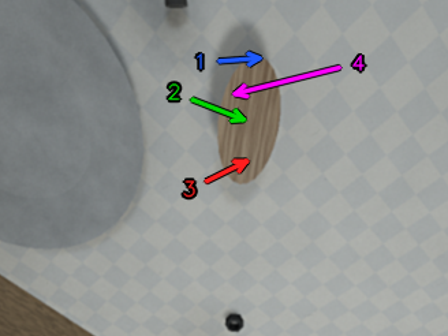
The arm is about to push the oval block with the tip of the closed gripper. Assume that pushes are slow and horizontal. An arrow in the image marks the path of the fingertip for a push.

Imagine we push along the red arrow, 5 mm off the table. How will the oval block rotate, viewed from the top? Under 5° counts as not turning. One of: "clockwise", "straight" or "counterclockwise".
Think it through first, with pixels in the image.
The push goes from (206, 181) to (246, 161).
In the image, it goes mostly right.
The center of mass is at (248, 122).
The push's line passes below the center of mass.
Pushing right, below the center of mass, turns it counterclockwise.
Answer: counterclockwise
